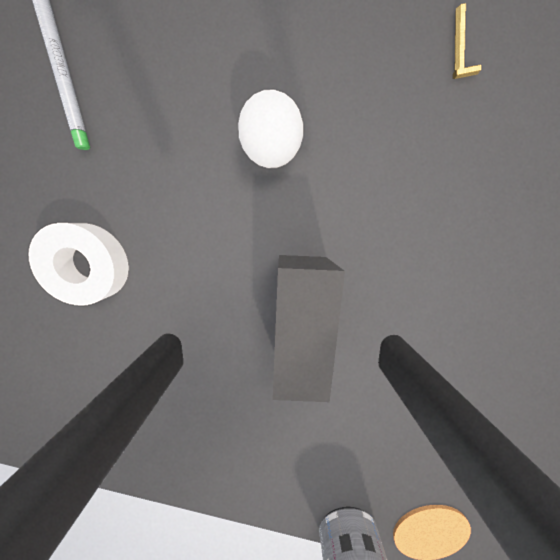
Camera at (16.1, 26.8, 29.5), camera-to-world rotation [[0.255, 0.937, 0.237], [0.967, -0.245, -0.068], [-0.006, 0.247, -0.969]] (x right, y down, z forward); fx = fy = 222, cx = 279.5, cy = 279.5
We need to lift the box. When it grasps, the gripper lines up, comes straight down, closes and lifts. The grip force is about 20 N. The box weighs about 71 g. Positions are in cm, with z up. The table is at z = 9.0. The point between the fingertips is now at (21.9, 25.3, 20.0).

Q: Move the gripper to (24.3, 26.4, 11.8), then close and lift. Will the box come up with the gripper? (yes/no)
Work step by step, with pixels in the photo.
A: Open fingertips: (245, 319) and (355, 320)
Their height above the table: 2.8 cm
Way in: clear.
The fingers overlap it by 3.4 cm from their tips.
Width at the pads: 4.3 cm
Once gripped, the pads press on it head-on.
Weight: about 71 g
Center of mass: (301, 321), 0.1 cm horizontally from the middle of where it's gripped
The pads can hold that.
Answer: yes
